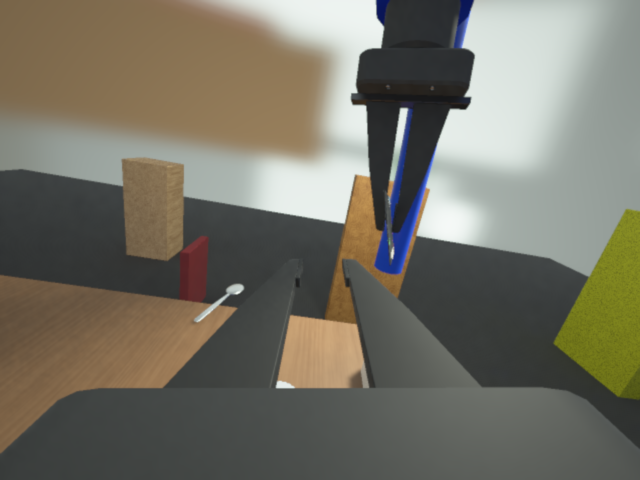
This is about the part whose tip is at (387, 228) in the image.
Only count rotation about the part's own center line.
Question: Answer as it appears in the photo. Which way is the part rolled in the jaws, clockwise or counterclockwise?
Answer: Counterclockwise
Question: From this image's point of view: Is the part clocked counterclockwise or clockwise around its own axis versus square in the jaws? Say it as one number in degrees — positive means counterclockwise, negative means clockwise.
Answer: 13
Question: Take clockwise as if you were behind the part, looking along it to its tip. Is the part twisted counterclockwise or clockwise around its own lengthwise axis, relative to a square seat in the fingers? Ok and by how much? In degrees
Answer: Clockwise, 13°
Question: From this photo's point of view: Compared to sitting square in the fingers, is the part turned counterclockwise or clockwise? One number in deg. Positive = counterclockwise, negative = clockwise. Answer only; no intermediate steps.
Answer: 13
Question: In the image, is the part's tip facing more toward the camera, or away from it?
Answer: Toward
